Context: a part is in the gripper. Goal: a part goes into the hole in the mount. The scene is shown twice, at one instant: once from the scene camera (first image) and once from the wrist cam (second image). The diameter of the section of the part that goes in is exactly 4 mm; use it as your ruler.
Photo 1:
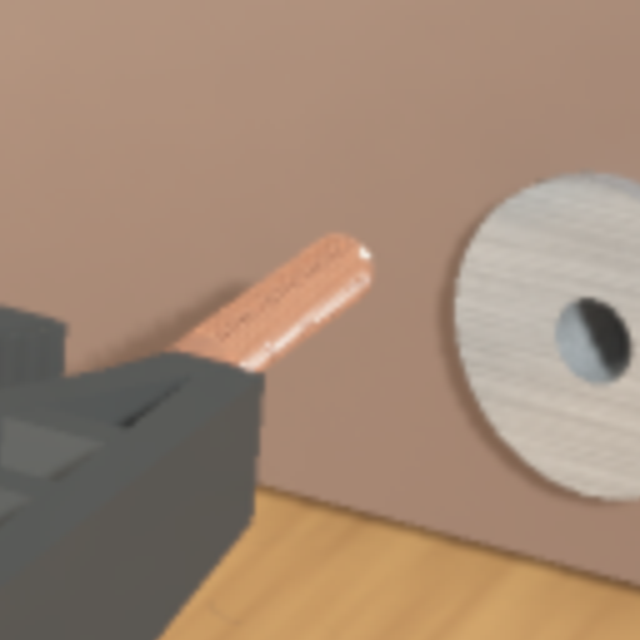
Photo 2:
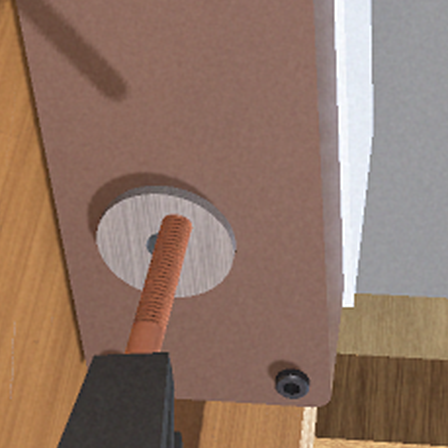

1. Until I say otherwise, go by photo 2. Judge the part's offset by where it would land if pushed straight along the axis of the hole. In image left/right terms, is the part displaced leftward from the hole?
No
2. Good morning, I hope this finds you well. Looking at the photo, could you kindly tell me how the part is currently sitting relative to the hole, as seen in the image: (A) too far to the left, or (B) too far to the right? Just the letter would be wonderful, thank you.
B
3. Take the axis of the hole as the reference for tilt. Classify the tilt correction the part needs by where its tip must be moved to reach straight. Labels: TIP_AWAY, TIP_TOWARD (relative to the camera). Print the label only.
TIP_AWAY
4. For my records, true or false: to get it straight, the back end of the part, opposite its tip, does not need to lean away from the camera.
True
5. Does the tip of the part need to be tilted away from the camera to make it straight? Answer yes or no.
yes
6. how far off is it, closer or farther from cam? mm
closer, 12.4 mm
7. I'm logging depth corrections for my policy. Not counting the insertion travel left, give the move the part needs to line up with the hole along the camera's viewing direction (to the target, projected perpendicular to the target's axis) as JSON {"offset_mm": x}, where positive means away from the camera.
{"offset_mm": 12.4}
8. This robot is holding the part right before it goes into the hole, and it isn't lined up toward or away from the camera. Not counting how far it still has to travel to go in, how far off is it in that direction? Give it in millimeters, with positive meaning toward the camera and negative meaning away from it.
+12.4 mm
